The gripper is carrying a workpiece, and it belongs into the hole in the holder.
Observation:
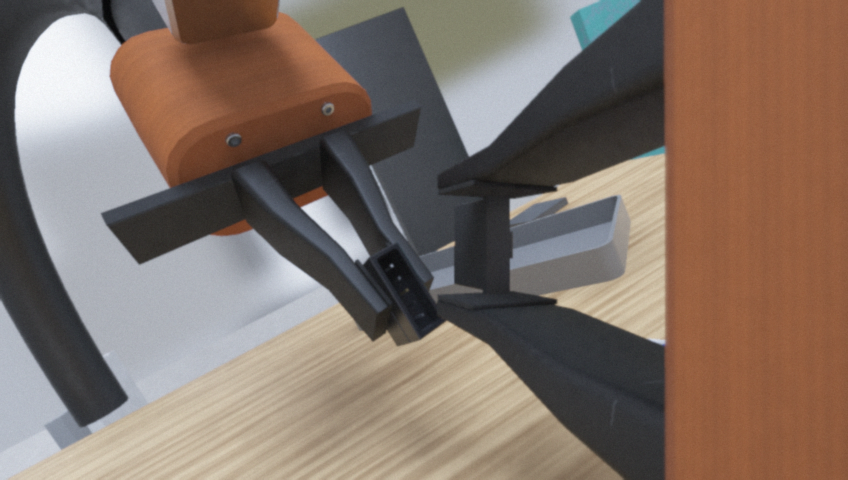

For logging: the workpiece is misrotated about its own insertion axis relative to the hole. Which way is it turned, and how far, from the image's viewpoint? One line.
clockwise 28 degrees

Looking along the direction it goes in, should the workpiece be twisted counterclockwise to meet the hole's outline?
Yes.

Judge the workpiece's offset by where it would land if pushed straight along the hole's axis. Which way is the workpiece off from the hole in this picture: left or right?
right

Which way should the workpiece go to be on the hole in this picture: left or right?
left

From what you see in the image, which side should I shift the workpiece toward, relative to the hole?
The left

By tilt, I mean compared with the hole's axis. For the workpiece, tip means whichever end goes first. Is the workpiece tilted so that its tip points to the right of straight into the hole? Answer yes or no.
no

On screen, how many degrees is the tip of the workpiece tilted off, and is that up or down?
18°, up

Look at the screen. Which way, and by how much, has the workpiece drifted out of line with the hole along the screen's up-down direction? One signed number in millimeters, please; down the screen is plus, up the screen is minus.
-14.1 mm

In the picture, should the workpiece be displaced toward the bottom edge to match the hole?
Yes

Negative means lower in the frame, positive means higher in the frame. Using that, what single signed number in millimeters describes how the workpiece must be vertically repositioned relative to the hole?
-14.1 mm
